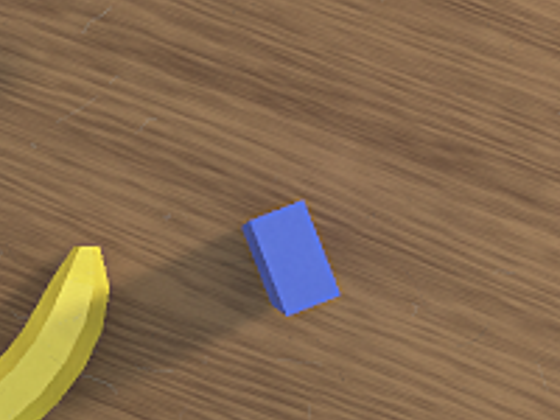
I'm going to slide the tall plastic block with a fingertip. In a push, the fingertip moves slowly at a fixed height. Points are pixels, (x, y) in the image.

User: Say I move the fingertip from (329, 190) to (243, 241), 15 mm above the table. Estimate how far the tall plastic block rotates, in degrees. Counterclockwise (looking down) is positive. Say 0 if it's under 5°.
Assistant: 71
